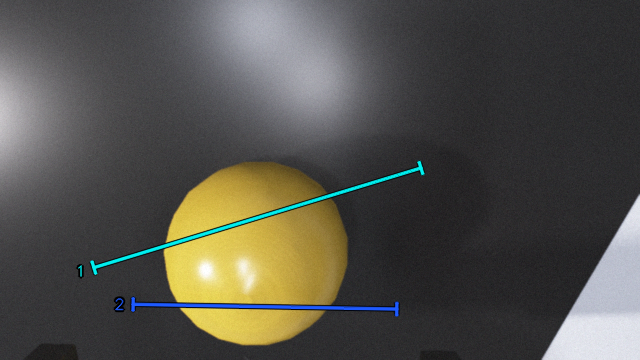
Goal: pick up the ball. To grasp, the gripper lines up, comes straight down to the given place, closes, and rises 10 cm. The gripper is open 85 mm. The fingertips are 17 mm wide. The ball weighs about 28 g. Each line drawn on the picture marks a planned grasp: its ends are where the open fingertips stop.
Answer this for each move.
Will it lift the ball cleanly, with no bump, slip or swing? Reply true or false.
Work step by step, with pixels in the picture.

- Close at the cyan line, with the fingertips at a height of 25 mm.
Open fingertips: (93, 267) and (420, 167)
Way in: clear.
The fingers overlap it by 20 mm from their tips.
Width at the pads: 43 mm
Once gripped, the pads press on it about 10° from head-on.
Weight: about 28 g
Center of mass: (259, 249), 9 mm horizontally from the middle of where it's gripped
The pads can hold that.
Answer: true
